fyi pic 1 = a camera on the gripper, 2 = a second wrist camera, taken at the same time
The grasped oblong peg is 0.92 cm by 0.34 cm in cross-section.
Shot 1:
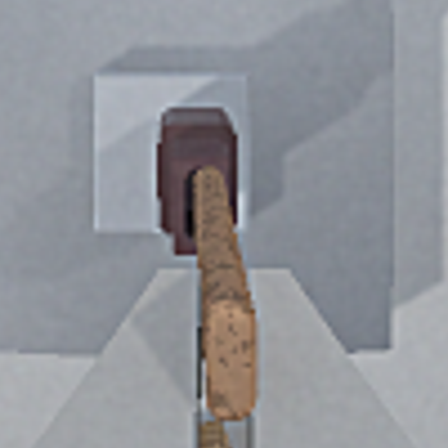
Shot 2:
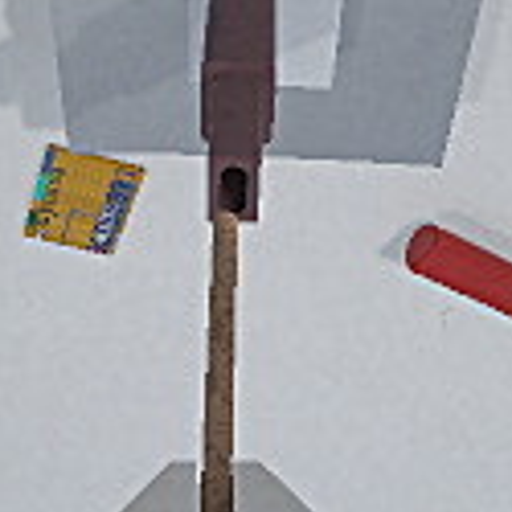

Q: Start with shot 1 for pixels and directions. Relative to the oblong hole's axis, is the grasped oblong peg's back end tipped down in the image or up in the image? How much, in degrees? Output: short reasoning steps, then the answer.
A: Tip at (209, 202)
50 mm back along its center line: (225, 326)
If it were straight, that would be at (231, 326)
The difference has a component of 0.1 px down in the image
At about 12.27 px/mm, that's 0.1 / 12.27 = 0.0 mm
Its back end leans asin(0.0 / 50) = 0° that way
So: 0 degrees
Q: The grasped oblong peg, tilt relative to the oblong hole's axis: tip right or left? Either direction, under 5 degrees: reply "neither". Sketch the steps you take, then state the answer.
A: Tip at (209, 202)
50 mm back along its center line: (225, 326)
If it were straight, that would be at (231, 326)
The difference has a component of 5.5 px left
At about 13.7 px/mm, that's 5.5 / 13.7 = 0.4 mm
Its back end leans asin(0.4 / 50) = 0° that way
So: neither
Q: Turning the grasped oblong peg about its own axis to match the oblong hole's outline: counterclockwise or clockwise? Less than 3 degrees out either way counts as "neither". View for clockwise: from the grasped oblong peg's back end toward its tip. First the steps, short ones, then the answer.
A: Across its tip, its midline runs from (194, 202) to (223, 202)
Matched to the oblong hole, that would run from (194, 202) to (223, 202)
So it's rolled about 0°
So: neither
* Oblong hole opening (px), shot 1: (201, 206)
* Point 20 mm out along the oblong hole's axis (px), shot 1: (205, 241)
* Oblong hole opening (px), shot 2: (233, 193)
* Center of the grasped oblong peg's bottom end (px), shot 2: (225, 233)
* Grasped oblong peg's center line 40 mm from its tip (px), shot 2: (216, 493)
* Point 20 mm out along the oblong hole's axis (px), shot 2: (228, 303)
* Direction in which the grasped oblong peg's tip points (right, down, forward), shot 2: [-0.01, -0.85, 0.53]
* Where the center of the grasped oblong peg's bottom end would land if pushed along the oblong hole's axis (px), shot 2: (227, 201)
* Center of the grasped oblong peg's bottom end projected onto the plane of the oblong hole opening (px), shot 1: (207, 193)
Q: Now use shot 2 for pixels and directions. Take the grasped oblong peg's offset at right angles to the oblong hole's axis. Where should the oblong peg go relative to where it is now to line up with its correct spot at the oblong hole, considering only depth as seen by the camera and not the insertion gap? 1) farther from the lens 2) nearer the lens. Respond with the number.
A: 2
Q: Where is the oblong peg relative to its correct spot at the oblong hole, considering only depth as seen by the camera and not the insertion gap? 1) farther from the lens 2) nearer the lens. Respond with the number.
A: 1
